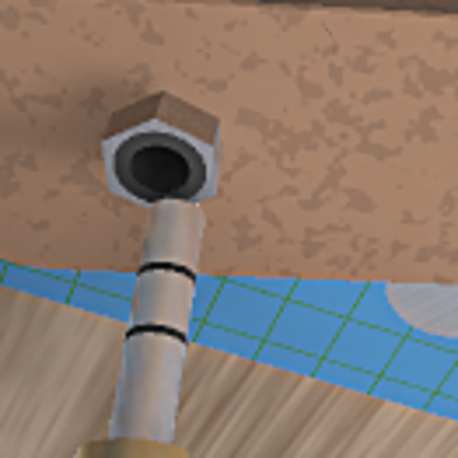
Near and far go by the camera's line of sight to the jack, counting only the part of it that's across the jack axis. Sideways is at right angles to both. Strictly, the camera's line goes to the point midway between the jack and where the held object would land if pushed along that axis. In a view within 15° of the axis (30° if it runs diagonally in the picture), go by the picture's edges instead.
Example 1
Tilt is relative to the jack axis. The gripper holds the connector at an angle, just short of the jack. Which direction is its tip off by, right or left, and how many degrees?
Left, 4 degrees

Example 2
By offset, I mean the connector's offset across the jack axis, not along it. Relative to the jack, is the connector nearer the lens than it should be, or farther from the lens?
Farther

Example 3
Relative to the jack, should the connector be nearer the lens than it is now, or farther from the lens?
Nearer

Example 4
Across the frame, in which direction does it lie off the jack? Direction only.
right

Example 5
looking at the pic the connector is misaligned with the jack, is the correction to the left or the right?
to the left

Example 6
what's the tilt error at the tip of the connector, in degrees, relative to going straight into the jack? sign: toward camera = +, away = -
+18°
